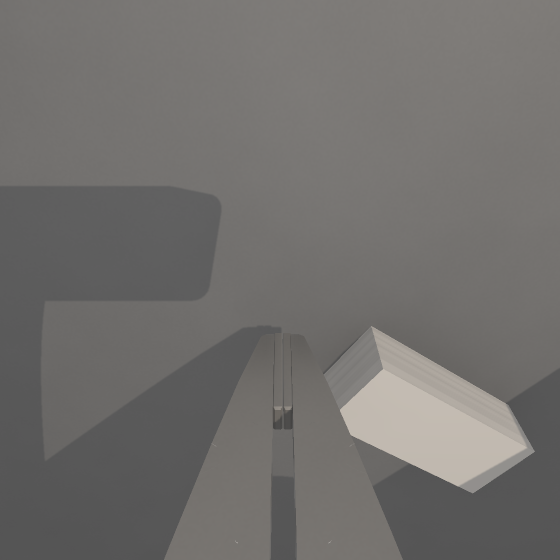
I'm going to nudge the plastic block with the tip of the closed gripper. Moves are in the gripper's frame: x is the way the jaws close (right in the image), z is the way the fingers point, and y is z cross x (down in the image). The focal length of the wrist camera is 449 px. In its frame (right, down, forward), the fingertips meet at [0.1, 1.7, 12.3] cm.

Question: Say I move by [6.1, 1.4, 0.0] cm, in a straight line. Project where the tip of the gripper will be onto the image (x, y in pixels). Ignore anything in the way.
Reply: [492, 378]

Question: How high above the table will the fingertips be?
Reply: 1.2 cm

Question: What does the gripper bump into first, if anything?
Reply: The plastic block

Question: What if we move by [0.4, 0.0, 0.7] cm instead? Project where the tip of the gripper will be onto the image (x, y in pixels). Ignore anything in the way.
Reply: [298, 327]
